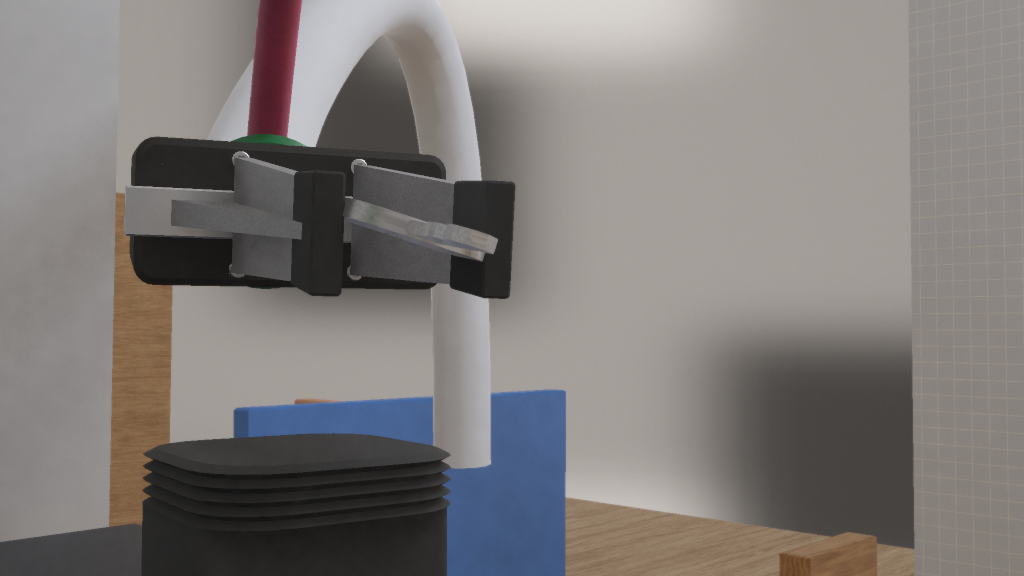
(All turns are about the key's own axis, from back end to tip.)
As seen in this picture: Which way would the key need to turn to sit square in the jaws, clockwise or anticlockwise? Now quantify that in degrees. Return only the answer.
15.6° anticlockwise
